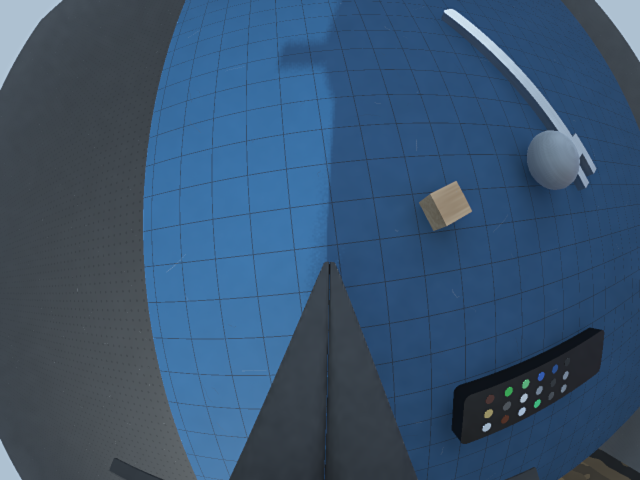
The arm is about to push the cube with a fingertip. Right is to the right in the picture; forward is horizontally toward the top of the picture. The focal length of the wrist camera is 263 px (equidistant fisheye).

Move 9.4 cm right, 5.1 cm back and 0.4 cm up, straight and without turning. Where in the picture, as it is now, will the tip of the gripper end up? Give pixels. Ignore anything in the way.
(477, 342)

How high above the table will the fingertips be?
0.9 cm

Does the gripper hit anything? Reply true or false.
false
